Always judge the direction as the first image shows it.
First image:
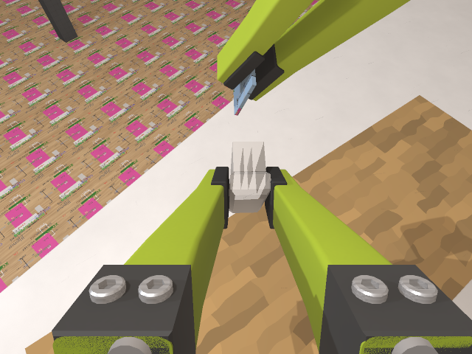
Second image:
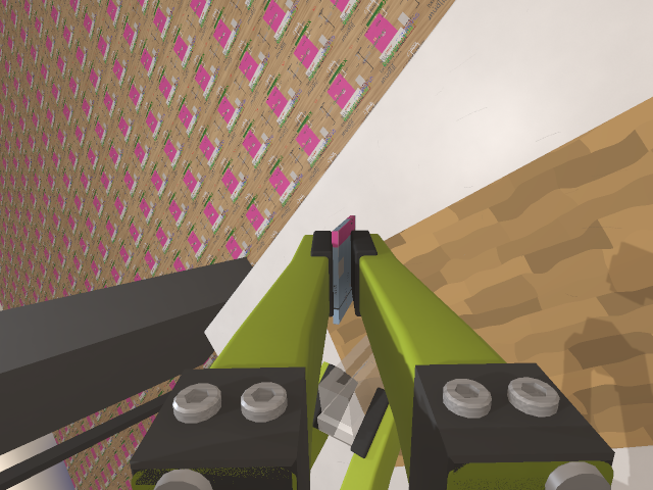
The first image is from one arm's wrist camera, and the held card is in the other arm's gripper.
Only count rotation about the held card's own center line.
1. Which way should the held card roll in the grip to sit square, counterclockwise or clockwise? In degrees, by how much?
clockwise, 17 degrees
